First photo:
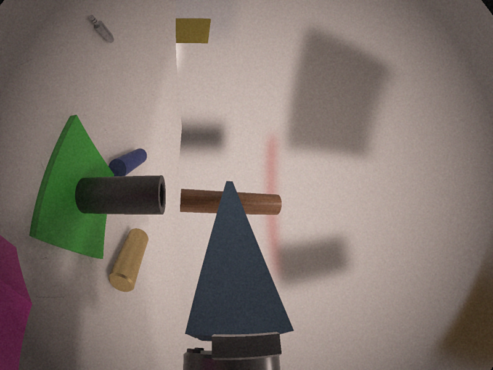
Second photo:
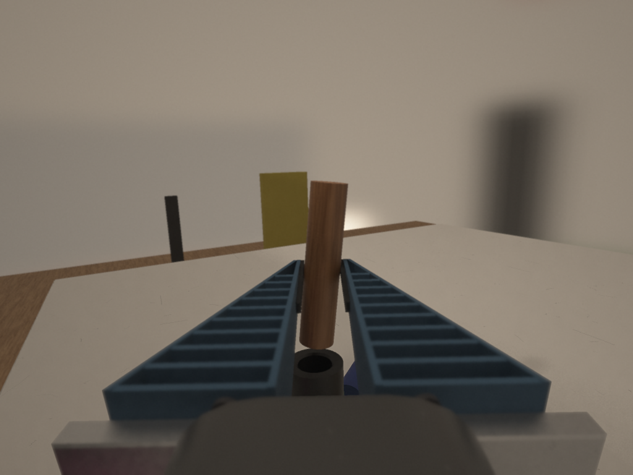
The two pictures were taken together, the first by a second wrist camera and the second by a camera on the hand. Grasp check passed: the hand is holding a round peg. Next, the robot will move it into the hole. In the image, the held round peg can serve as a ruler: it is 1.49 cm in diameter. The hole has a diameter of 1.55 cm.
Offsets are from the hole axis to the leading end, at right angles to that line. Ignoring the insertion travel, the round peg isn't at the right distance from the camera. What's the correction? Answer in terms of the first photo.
Move it farther from the camera.

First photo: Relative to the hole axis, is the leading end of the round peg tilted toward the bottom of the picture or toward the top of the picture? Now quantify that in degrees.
3.9° up

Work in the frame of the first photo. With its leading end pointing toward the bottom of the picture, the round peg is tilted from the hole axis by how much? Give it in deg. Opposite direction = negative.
-3.9

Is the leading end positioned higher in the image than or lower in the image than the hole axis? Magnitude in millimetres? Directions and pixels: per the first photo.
3.6 mm lower

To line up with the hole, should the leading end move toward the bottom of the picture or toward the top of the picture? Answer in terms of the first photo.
up

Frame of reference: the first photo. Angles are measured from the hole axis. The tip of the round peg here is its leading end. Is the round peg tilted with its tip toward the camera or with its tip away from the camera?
It's tilted 4.5° with its tip toward the camera.

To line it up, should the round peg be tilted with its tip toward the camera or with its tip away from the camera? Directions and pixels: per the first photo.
Tilt it 4.5° with its tip away from the camera.

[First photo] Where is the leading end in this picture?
(180, 200)

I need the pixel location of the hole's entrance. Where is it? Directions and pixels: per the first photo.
(162, 194)

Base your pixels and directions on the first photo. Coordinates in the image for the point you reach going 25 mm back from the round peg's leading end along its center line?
(218, 202)

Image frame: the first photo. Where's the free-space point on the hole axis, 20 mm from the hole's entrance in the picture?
(192, 194)

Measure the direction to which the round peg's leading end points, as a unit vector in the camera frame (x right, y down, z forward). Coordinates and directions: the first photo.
[-0.95, -0.06, -0.29]

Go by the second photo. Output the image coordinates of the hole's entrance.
(314, 362)

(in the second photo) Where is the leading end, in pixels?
(316, 340)

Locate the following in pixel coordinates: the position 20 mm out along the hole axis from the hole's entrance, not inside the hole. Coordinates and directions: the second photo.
(313, 320)

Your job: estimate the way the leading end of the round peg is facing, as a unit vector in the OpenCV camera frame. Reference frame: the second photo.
[-0.08, 0.98, 0.19]

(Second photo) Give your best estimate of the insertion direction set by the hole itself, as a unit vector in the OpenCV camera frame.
[0.03, 0.98, 0.20]

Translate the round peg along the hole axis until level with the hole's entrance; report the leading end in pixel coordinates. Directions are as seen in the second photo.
(317, 366)

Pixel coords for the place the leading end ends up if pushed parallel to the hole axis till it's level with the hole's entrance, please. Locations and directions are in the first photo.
(161, 200)
